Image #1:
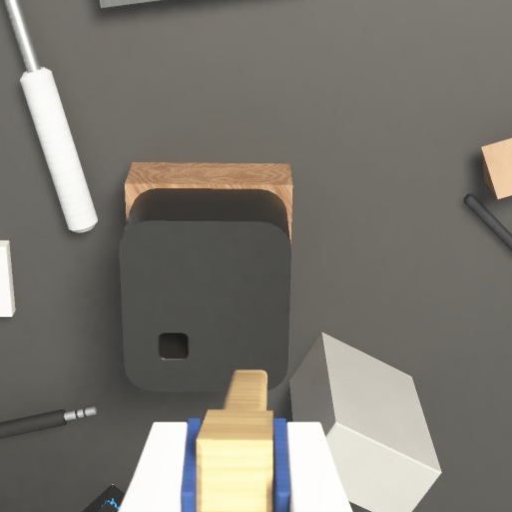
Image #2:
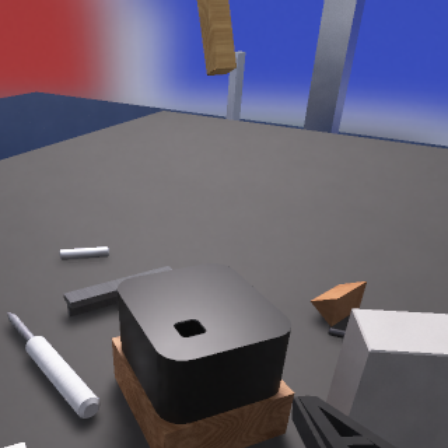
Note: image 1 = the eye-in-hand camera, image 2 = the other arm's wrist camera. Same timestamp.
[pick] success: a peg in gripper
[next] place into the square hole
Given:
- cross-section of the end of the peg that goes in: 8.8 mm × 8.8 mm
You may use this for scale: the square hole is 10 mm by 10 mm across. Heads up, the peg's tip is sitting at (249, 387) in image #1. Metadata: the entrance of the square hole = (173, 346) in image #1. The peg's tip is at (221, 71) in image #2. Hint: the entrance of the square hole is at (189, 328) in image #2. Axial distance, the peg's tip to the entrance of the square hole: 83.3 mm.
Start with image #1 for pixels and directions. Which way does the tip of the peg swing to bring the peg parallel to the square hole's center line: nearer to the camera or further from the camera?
Nearer

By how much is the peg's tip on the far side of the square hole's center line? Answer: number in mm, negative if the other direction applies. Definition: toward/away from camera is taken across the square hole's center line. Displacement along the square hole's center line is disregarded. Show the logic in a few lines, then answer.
Image #1: tip at (249, 387), square hole at (173, 346)
Image #2: tip at (221, 71), square hole at (189, 328)
Let g be the gap along the axis, d the offset away from image #1's camera, and s the offset to the right in image #1
s ≈ 23.2 mm
In image #1 it looks 7.4 mm out along the axis: 0.49 g + 0.87 d - 0.06 s = 7.4
In image #2 it looks 92.8 mm out along the axis: 0.82 g - 0.53 d + 0.21 s = 92.8
Solving: g = 83.4 mm, d = -36.9 mm
=> -36.9

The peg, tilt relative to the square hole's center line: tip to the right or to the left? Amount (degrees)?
Right, 4 degrees

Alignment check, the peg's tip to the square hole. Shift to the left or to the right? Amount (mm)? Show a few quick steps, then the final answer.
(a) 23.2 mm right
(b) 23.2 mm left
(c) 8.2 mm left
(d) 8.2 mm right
Tip at (249, 387), square hole at (173, 346)
Gap along the axis ≈ 83.3 mm
Pushed straight in, it lands at (249, 255)
Its miss has a component of 68.1 px to the right
Scale that way ≈ 2.93 px/mm
Offset = 68.1 / 2.93 = 23.2 mm
=> b

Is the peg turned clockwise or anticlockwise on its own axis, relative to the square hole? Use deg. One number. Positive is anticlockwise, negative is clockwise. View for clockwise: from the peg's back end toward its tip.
1
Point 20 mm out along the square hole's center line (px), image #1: (169, 376)
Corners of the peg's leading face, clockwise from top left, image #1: (232, 369), (267, 370), (267, 404), (232, 404)
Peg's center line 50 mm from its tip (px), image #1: (242, 430)
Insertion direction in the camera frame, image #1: [0.00, -0.37, 0.93]
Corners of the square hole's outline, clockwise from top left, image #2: (173, 324), (195, 318), (207, 332), (183, 337)
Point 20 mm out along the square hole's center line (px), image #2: (191, 283)
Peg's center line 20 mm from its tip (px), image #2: (213, 8)
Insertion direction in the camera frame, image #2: [-0.02, 0.81, 0.58]
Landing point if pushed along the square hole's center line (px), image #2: (208, 276)

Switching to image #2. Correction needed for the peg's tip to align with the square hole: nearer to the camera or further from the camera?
Nearer

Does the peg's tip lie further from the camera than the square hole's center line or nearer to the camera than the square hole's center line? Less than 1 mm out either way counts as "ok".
Further
